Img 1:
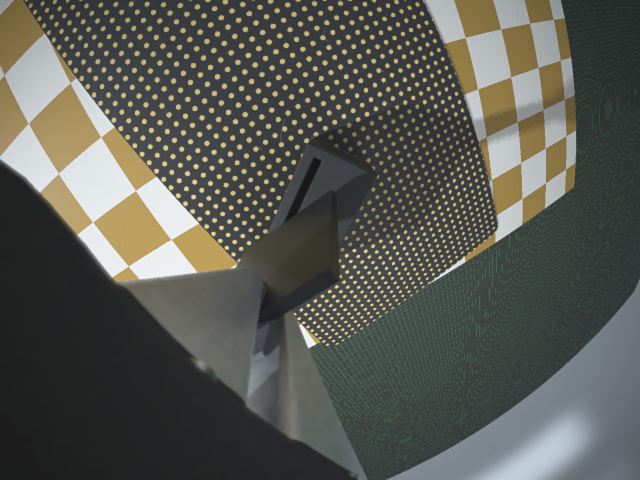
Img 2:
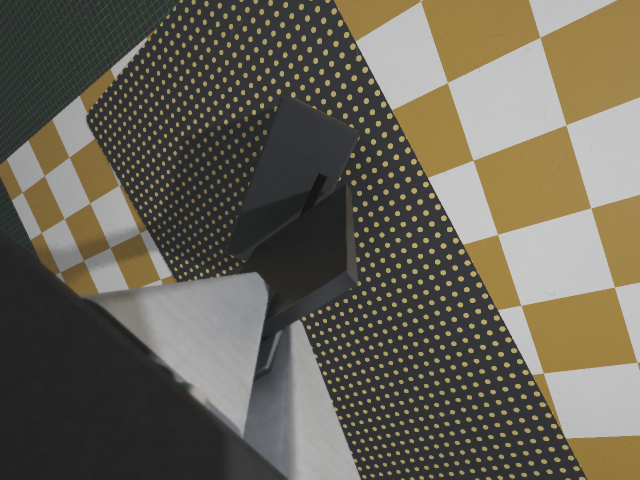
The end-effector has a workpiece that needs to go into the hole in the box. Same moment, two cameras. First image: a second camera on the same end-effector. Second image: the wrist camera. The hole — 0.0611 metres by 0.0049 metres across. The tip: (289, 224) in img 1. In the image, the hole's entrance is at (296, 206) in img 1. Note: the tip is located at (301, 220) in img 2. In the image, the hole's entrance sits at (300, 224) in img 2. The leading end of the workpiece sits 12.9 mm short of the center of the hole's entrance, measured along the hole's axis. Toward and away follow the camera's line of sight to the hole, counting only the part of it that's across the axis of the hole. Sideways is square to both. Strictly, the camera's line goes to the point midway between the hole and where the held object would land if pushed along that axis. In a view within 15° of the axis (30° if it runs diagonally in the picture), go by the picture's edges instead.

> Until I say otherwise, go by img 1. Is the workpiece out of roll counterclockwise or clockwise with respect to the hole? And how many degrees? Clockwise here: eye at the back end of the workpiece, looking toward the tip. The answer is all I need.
29° clockwise
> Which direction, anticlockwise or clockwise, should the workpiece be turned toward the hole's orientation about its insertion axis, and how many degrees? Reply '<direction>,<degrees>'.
anticlockwise,29
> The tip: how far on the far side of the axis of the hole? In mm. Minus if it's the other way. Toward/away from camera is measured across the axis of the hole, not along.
7
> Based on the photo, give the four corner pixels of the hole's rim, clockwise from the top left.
(314, 157), (322, 160), (280, 250), (273, 247)
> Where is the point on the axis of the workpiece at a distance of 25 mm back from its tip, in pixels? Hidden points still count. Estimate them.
(282, 240)
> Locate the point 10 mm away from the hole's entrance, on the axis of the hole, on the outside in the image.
(294, 211)
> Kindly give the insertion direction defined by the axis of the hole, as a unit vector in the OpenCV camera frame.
[0.04, -0.37, 0.93]
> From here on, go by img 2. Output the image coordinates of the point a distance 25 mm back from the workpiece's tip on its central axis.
(294, 237)
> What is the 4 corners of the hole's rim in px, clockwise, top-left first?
(318, 173), (326, 177), (284, 268), (277, 265)
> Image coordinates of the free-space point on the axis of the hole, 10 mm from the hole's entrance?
(297, 229)
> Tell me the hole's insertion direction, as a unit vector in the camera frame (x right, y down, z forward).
[0.05, -0.38, 0.92]
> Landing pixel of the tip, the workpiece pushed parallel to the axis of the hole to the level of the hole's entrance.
(304, 213)
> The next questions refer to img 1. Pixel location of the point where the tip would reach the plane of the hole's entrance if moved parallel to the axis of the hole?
(292, 217)
